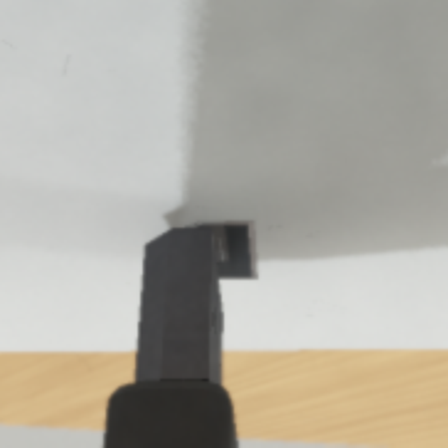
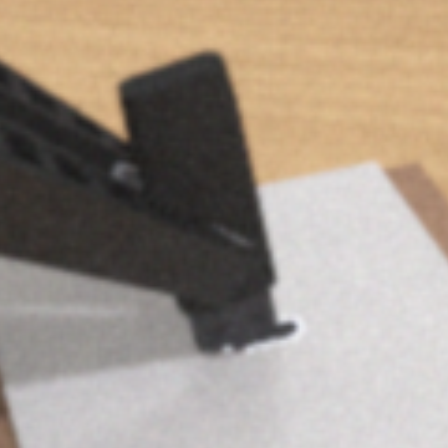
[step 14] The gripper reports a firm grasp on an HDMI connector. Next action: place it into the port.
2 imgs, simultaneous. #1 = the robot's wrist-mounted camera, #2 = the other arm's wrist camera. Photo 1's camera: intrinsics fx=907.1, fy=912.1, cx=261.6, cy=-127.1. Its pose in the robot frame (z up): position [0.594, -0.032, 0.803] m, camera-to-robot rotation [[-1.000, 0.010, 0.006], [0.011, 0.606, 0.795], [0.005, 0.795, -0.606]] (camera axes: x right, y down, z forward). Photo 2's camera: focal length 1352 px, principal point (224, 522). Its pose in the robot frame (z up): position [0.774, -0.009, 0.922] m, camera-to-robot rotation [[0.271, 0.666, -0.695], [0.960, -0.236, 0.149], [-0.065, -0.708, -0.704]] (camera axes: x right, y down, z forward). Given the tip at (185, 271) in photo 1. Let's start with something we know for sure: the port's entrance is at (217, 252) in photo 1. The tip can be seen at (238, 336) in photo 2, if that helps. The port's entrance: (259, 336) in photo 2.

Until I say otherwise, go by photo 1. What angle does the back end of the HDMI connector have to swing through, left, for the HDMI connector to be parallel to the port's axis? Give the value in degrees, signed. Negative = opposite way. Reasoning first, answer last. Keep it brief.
Tip at (185, 271)
10 mm back along its center line: (178, 439)
If it were straight, that would be at (178, 444)
The difference has a component of 0.1 px right
At about 16.43 px/mm, that's 0.1 / 16.43 = 0.0 mm
Its back end leans asin(0.0 / 10) = 0° that way
Answer: 0
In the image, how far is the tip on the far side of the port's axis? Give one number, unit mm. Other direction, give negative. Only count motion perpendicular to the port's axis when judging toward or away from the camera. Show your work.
Photo 1: tip at (185, 271), port at (217, 252)
Photo 2: tip at (238, 336), port at (259, 336)
Let g be the gap along the axis, d the offset away from photo 1's camera, and s the offset to the right in photo 1
s ≈ -2.2 mm
In photo 1 it looks 1.2 mm out along the axis: 0.97 g + 0.25 d = 1.2
In photo 2 it looks -3.4 mm across the axis (right is positive): 0.98 d - 0.19 s = -3.4
Solving: g = 2.2 mm, d = -3.9 mm
Answer: -3.9
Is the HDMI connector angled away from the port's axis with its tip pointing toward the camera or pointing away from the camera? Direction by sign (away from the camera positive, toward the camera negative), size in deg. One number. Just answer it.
8
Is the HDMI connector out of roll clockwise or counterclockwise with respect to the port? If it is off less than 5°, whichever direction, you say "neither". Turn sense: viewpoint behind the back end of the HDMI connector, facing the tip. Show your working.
Across its tip, its midline runs from (152, 272) to (218, 270)
Matched to the port, that would run from (152, 272) to (218, 271)
So it's rolled about 1° counterclockwise
Answer: neither
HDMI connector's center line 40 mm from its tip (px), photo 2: (183, 121)
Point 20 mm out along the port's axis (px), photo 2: (253, 233)
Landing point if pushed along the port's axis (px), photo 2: (239, 347)
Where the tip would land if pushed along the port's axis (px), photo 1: (187, 237)
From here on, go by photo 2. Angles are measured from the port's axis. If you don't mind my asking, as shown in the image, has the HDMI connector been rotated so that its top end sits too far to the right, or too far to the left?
Its top end sits 8° too far to the left.
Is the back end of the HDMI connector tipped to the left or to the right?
left
